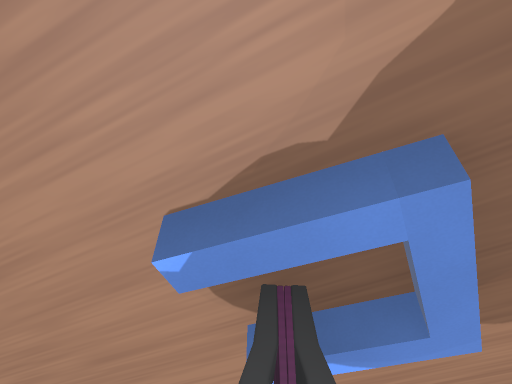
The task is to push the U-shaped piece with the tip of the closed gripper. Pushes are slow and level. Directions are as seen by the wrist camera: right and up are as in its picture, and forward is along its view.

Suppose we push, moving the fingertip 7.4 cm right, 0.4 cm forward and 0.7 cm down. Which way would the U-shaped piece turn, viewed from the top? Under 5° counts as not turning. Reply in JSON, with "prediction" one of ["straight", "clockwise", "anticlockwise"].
{"prediction": "anticlockwise"}
